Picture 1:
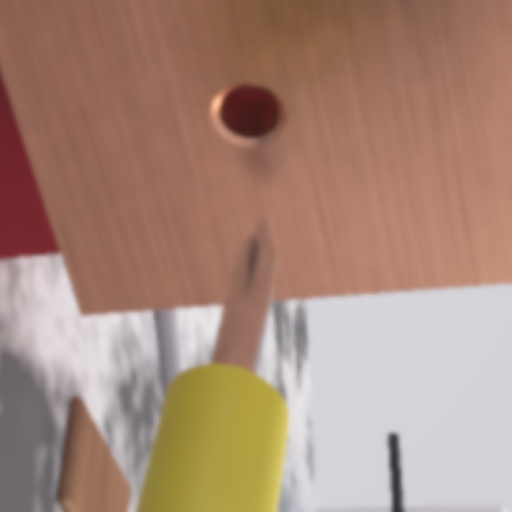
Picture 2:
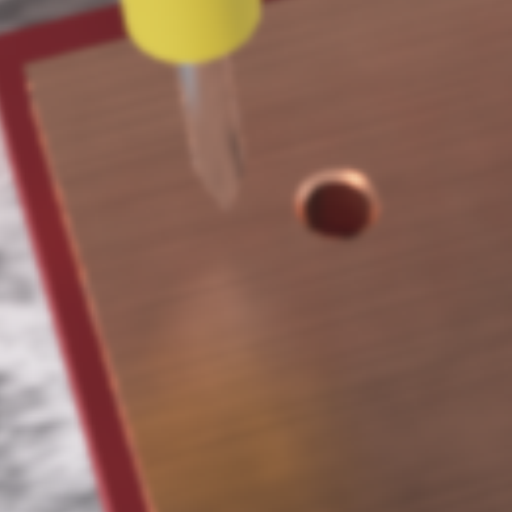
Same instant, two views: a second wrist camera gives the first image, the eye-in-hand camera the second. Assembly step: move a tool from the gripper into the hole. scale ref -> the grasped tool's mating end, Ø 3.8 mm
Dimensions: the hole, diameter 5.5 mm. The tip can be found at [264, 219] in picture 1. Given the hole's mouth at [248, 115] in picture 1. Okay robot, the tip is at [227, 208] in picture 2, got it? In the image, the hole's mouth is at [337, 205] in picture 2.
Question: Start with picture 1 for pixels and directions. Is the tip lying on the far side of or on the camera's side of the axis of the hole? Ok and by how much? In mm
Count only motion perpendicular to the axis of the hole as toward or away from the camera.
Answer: far side, 8.5 mm
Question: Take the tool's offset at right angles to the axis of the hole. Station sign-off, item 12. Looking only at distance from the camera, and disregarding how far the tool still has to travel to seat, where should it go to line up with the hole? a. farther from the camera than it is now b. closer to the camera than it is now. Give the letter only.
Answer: b
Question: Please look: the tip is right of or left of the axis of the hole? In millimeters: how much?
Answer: right, 2.6 mm
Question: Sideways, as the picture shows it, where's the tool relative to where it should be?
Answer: Too far right
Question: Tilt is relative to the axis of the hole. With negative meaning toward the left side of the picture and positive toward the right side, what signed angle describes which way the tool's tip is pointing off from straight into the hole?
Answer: +3°
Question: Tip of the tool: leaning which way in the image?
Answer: Right
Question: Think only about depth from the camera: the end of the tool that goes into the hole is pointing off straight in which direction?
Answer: Toward the camera
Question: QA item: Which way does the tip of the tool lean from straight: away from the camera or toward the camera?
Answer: The tip leans 4° toward the camera.
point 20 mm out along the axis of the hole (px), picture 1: [227, 248]
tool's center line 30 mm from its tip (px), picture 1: [212, 483]
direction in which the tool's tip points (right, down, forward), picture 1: [0.29, -0.50, 0.81]
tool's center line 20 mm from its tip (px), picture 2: [198, 40]
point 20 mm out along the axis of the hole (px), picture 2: [338, 49]
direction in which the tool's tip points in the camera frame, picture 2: [0.13, 0.69, 0.71]
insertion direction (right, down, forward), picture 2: [0.07, 0.65, 0.75]
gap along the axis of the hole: 3.4 mm
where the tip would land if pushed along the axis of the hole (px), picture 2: [228, 232]
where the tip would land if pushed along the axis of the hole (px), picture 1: [266, 198]
